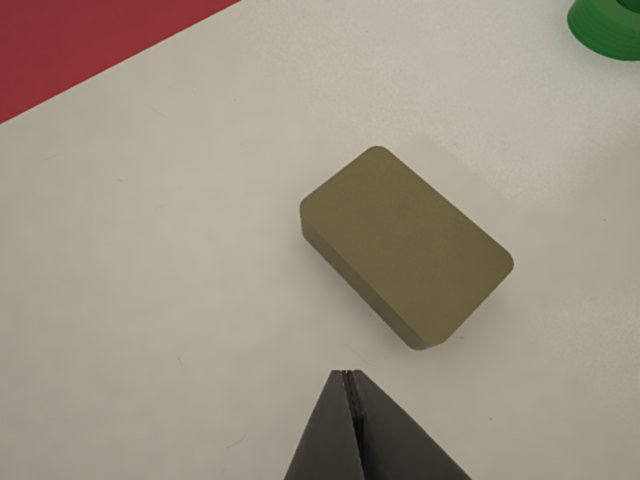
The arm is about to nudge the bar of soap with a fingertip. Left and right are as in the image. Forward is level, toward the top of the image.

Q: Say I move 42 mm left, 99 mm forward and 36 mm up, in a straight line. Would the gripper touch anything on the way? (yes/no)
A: no

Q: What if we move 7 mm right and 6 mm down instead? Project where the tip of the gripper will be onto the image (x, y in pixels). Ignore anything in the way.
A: (362, 389)

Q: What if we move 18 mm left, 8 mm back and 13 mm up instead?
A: (296, 415)

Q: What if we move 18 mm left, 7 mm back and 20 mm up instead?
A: (294, 413)
